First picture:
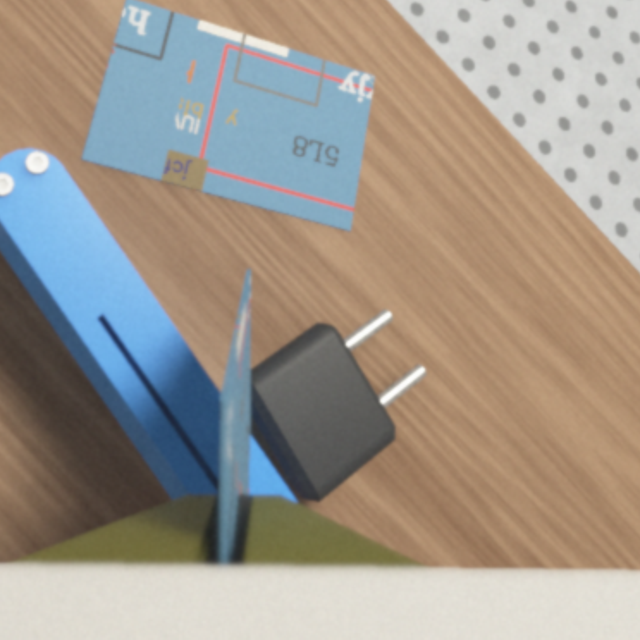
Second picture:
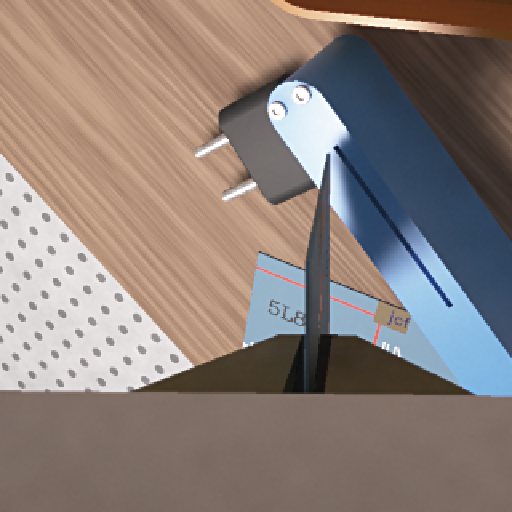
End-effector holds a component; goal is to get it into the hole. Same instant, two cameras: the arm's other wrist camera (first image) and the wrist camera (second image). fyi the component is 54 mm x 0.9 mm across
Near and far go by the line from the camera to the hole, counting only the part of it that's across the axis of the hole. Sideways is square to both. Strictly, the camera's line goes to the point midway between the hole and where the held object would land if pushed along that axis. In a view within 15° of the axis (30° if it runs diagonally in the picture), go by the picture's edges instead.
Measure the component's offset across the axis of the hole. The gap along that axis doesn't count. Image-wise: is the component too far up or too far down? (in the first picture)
Too far up
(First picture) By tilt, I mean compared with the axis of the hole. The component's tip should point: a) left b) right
a
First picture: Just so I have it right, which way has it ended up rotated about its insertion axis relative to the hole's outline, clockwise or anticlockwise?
Clockwise
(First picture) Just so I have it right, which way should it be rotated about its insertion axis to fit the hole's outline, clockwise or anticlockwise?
Anticlockwise
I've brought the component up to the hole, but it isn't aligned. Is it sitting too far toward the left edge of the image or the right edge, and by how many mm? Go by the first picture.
The right edge, 15.6 mm
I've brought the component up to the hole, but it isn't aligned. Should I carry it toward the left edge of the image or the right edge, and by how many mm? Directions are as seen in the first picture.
The left edge, 15.6 mm
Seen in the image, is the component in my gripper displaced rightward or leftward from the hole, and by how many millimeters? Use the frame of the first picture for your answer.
Rightward, 15.6 mm
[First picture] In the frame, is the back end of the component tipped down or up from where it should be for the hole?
down
